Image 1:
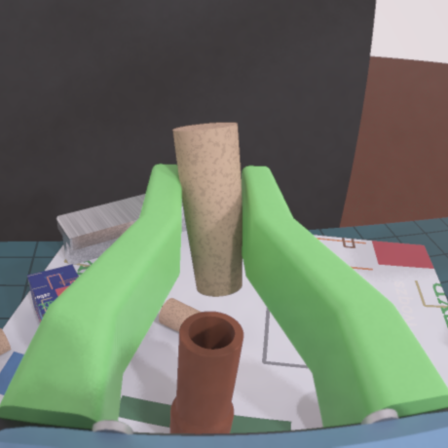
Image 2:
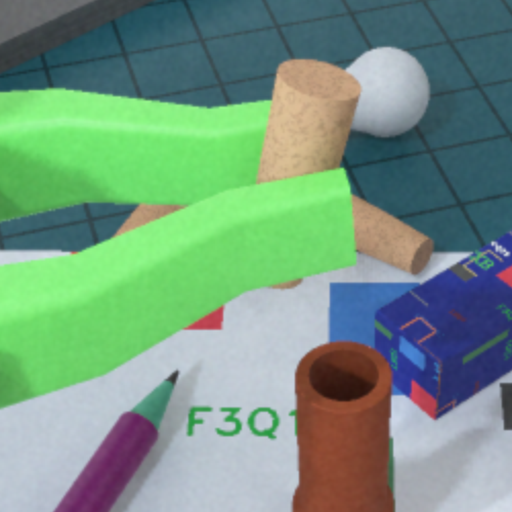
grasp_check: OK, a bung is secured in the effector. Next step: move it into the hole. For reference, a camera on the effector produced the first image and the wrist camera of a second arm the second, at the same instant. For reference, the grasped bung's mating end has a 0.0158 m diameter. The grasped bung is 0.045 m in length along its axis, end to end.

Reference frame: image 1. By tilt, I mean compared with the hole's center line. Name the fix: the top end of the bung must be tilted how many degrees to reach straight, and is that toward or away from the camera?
14 degrees toward the camera
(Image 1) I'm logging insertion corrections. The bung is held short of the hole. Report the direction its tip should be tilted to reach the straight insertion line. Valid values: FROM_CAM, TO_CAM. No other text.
FROM_CAM
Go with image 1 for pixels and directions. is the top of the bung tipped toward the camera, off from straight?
no
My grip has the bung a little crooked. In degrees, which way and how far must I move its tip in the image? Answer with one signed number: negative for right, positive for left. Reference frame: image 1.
9°
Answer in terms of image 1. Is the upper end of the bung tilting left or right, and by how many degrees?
Left, 9 degrees
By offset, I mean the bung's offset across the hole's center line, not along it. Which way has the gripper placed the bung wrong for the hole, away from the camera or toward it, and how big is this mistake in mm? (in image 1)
Toward the camera, 15.3 mm.
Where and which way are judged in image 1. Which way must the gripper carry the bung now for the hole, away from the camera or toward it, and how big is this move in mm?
Away from the camera, 15.3 mm.
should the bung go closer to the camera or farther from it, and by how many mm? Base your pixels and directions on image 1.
farther from the camera, 15.3 mm
